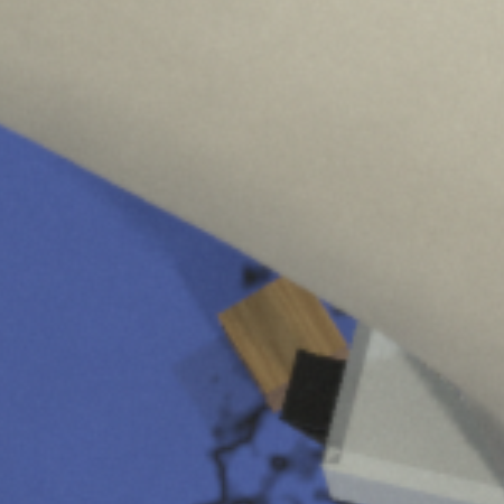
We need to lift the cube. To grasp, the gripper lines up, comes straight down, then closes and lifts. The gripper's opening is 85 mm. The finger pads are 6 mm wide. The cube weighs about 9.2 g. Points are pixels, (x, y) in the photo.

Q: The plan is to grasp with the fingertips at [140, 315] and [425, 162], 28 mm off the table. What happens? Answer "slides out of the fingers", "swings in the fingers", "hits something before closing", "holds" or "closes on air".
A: closes on air
